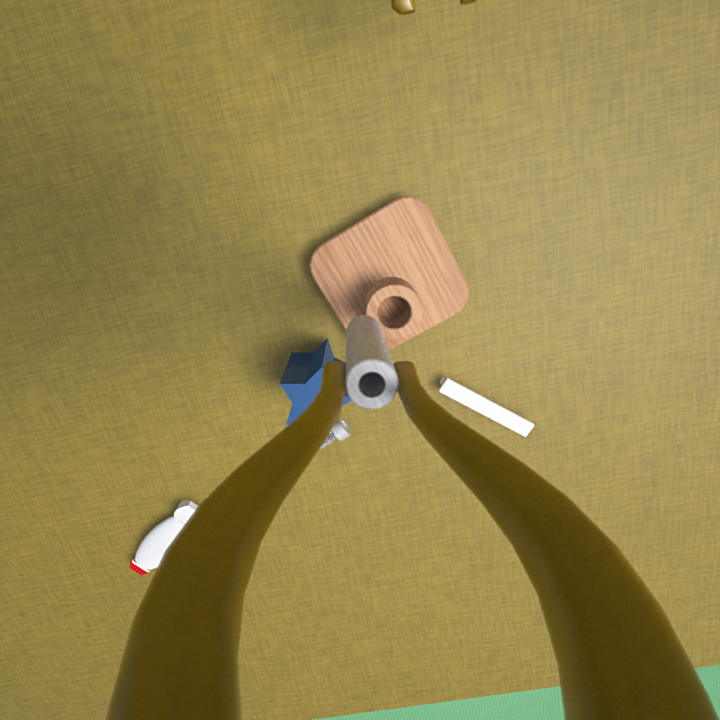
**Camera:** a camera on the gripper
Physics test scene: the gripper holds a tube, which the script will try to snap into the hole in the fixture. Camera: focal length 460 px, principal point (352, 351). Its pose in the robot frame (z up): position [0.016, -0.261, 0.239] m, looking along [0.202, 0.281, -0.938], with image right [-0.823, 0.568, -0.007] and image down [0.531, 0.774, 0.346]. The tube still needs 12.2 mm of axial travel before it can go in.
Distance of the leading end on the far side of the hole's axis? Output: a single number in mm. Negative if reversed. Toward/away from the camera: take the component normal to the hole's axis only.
2.9
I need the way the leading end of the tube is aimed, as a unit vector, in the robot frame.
[0.07, 0.08, -0.99]
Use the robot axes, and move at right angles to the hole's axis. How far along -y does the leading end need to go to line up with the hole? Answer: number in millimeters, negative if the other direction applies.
-3.7
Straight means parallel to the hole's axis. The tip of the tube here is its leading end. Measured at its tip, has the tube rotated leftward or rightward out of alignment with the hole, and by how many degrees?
Leftward, 2.0°
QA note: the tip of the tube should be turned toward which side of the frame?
Right
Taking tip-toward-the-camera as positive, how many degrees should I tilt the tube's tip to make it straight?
5.7 degrees
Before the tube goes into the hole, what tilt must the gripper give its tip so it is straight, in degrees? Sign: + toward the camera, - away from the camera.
+5.7°
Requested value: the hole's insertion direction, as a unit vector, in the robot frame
[0.00, 0.00, -1.00]
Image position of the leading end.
(363, 332)
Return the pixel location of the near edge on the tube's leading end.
(360, 315)
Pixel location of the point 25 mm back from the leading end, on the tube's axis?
(365, 344)
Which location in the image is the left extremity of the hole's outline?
(377, 315)
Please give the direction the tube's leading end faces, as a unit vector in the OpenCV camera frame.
[-0.01, -0.25, 0.97]
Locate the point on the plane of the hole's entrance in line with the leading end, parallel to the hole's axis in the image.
(363, 324)
